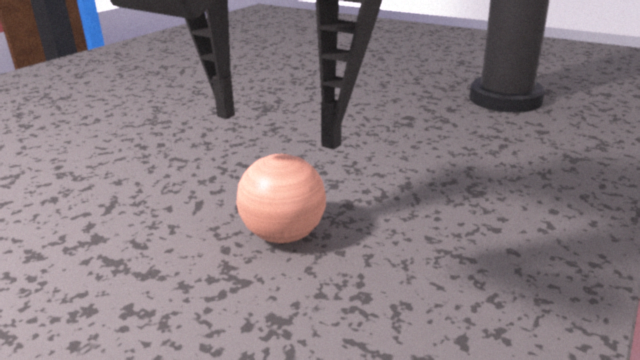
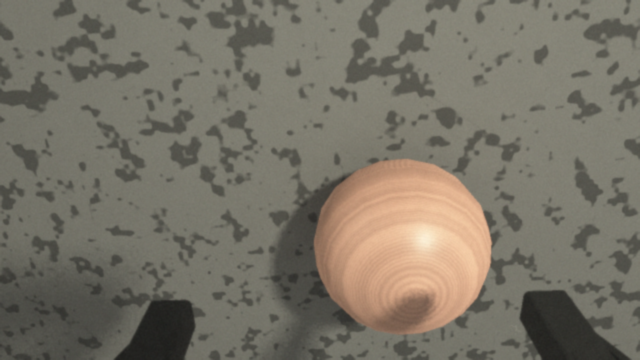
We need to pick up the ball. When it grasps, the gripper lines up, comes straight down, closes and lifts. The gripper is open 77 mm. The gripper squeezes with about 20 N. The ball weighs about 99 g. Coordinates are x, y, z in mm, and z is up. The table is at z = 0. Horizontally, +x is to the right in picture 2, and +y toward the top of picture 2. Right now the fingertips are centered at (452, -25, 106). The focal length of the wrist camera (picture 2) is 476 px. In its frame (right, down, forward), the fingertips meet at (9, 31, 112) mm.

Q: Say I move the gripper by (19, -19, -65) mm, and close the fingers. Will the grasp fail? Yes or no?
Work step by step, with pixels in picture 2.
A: Open fingertips: (293, 239) and (498, 234)
Their height above the table: 41 mm
Way in: clear.
The fingers overlap it by 26 mm from their tips.
Width at the pads: 64 mm
Once gripped, the pads press on it about 15° from head-on.
Weight: about 99 g
Center of mass: (400, 244), 8 mm horizontally from the middle of where it's gripped
The pads can hold that.
Answer: No

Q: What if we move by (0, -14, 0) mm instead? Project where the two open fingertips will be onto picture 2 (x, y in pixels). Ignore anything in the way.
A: (200, 358) and (510, 351)

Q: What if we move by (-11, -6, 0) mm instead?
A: (150, 332) and (469, 325)

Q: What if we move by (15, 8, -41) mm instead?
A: (272, 205) and (523, 197)

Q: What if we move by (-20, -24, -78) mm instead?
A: (199, 232) and (388, 226)

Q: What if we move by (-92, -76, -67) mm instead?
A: (39, 348) and (216, 344)

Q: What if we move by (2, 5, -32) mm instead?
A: (228, 228) and (490, 220)
